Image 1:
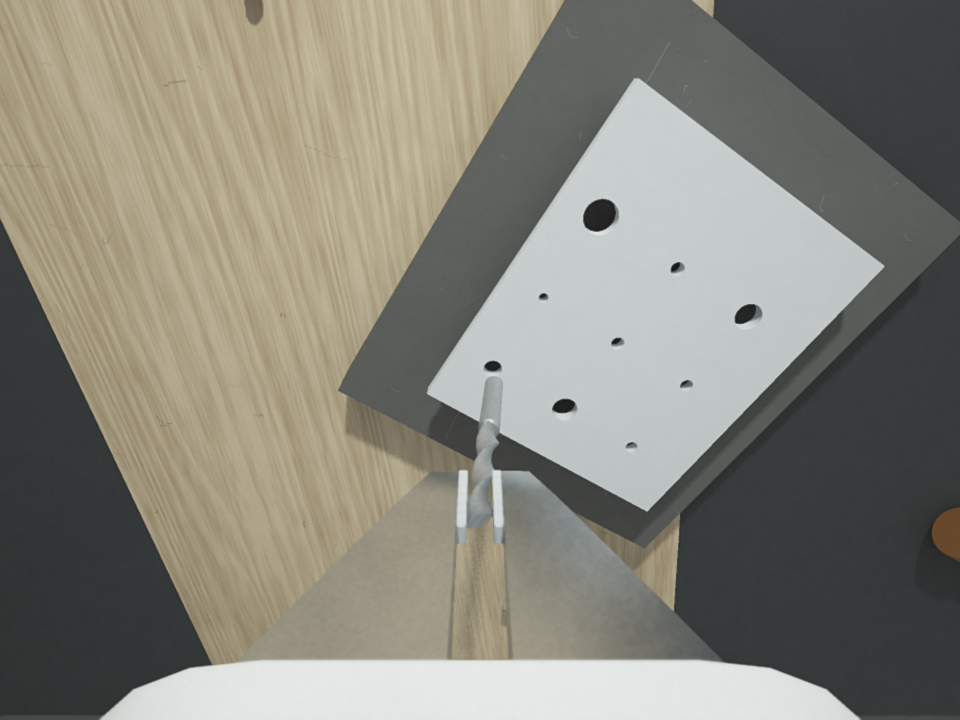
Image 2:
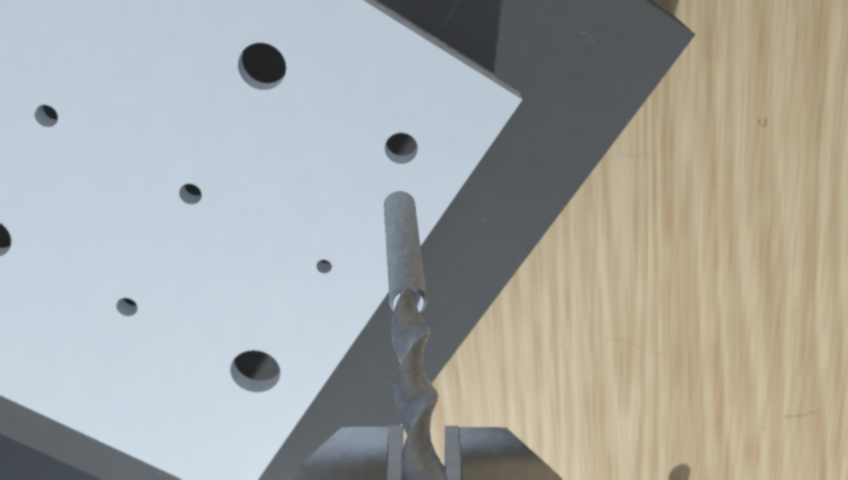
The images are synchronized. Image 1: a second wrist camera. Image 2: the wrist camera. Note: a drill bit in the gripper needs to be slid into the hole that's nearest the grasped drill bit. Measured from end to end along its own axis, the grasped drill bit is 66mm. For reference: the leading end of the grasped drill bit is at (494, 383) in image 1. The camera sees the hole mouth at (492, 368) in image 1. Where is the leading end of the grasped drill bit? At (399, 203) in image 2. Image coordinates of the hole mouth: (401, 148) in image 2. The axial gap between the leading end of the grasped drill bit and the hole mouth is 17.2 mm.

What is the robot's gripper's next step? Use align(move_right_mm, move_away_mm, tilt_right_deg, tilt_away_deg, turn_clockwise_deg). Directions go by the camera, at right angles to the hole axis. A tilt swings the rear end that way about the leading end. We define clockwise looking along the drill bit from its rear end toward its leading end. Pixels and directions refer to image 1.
align(-0.2, 3.7, 4, 5, 0)
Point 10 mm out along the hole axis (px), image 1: (493, 383)
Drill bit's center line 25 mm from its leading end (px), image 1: (489, 421)
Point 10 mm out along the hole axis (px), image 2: (399, 167)
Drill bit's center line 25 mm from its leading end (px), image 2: (406, 284)
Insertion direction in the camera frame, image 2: [0.00, -0.43, 0.90]
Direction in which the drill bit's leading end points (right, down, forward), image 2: [-0.07, -0.51, 0.86]
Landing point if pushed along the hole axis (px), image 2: (401, 167)
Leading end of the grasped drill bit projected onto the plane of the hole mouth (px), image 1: (492, 358)
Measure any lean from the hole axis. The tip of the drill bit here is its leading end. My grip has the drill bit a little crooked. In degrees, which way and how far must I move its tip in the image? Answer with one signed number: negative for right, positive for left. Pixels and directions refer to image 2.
-4.2°
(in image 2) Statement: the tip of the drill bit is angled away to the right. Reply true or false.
false
